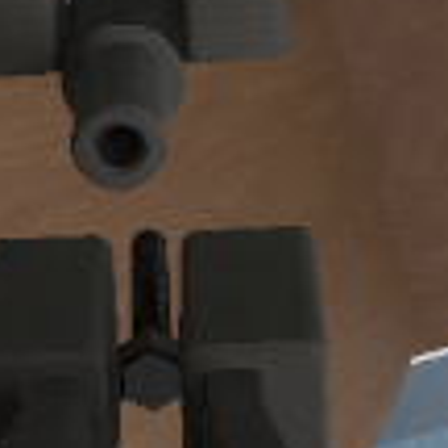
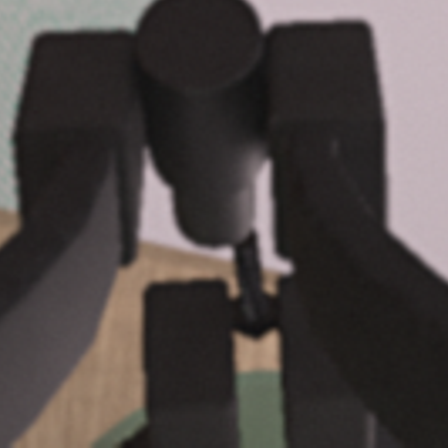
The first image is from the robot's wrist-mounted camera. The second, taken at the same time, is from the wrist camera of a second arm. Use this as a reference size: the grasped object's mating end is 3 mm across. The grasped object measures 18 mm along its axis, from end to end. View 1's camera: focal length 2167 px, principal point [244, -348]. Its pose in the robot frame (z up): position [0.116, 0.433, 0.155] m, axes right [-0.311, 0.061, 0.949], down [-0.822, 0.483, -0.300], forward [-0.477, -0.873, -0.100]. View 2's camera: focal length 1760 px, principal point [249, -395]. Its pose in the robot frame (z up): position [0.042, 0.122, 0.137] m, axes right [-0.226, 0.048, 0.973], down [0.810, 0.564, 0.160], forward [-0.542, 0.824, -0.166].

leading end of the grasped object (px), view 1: [149, 244]
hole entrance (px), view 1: [118, 149]
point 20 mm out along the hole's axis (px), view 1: [110, 281]
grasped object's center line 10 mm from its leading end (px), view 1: [151, 316]
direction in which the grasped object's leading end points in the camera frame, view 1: [-0.05, -0.27, 0.96]
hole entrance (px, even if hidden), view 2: [214, 212]
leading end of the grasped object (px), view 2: [244, 236]
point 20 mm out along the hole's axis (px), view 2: [223, 310]
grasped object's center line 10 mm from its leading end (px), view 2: [250, 283]
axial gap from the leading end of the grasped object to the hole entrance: 10.3 mm
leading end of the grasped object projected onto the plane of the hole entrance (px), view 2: [240, 183]
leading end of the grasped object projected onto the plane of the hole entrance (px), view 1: [151, 178]

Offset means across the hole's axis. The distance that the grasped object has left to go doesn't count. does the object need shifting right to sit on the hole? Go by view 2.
no

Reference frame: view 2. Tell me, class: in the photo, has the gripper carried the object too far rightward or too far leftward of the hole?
It has carried it too far rightward.

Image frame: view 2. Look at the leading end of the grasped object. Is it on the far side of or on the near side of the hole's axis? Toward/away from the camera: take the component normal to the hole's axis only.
far side

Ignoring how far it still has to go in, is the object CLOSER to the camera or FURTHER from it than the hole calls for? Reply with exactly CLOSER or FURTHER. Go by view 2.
FURTHER

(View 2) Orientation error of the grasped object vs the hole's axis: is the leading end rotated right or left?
left

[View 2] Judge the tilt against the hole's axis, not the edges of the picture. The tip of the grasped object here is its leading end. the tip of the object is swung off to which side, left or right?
left

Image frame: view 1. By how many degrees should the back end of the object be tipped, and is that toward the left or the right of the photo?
2°, toward the left.

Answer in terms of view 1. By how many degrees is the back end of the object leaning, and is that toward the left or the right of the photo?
2°, toward the right.
